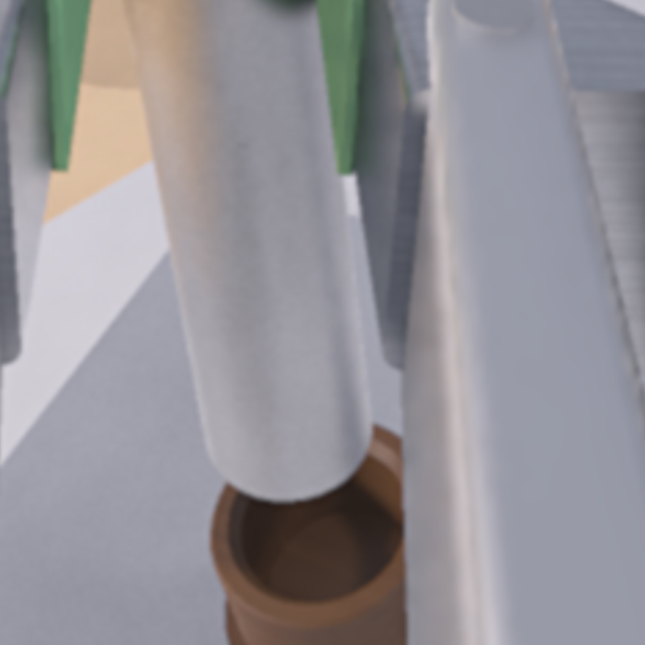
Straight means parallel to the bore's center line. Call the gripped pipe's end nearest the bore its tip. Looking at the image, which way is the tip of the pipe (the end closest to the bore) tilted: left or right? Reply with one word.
left

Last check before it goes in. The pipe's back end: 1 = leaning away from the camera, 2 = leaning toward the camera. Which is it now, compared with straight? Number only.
2
